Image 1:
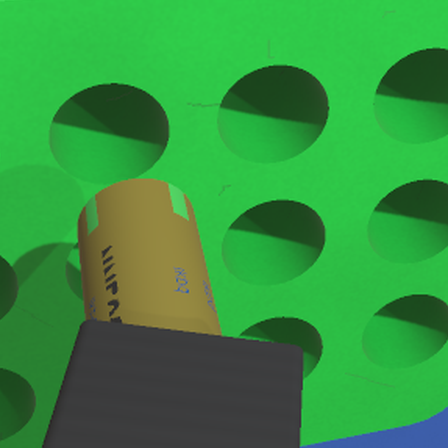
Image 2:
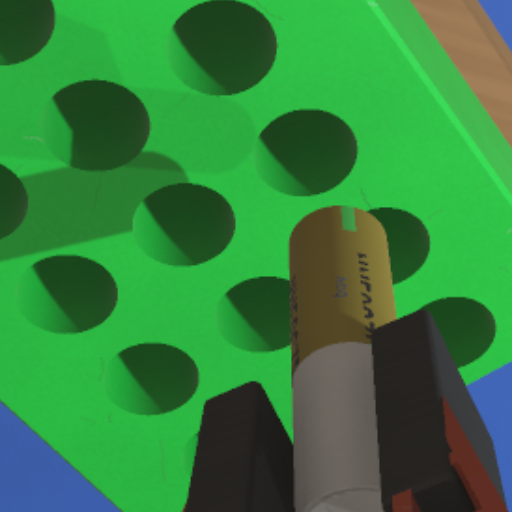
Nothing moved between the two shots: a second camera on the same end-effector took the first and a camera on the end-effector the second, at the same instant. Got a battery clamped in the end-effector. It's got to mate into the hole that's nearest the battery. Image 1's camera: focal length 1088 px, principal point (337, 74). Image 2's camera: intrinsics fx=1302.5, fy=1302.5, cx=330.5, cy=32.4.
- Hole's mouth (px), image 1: (110, 135)
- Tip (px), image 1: (136, 221)
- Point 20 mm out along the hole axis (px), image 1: (124, 219)
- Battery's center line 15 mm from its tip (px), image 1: (150, 310)
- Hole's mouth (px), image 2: (305, 153)
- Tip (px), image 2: (337, 242)
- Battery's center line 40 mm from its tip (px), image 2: (353, 460)
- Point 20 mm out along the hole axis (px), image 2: (318, 228)
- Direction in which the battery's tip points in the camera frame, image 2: [-0.04, -0.51, 0.86]
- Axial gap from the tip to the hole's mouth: 23.6 mm
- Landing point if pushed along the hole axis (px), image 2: (320, 152)
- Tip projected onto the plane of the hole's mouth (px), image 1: (117, 121)
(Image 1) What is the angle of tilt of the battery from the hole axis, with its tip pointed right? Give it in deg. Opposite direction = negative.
1
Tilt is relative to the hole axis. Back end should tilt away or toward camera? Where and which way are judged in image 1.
toward
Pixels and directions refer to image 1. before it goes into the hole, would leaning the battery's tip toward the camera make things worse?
yes
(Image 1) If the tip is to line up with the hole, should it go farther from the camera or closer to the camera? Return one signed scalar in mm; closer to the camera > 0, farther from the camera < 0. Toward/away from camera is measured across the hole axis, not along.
-1.9
